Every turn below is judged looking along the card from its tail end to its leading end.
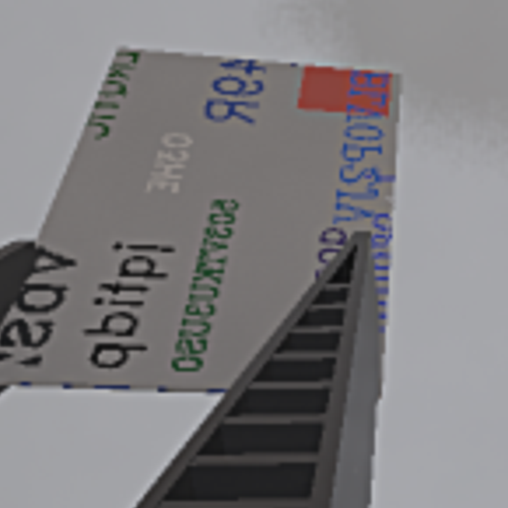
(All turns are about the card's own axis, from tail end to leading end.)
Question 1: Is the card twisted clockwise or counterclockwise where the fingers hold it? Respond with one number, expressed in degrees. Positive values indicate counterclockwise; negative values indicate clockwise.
-11.2
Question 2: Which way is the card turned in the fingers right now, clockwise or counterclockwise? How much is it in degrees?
11.2 degrees clockwise
